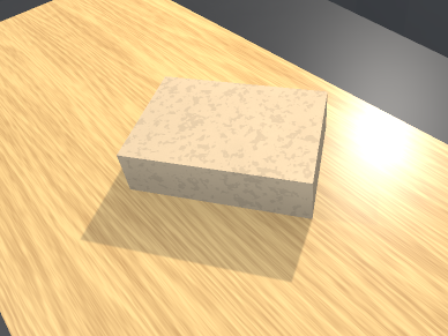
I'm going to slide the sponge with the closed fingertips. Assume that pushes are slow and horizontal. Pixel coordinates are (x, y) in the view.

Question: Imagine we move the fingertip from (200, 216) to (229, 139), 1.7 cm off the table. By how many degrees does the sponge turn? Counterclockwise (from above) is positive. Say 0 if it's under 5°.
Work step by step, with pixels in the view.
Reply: In the view, it goes mostly up.
The center of mass is at (230, 139).
The push's line passes through the center of mass.
Pushing up, through the center of mass, slides it with almost no turn.
Answer: 0
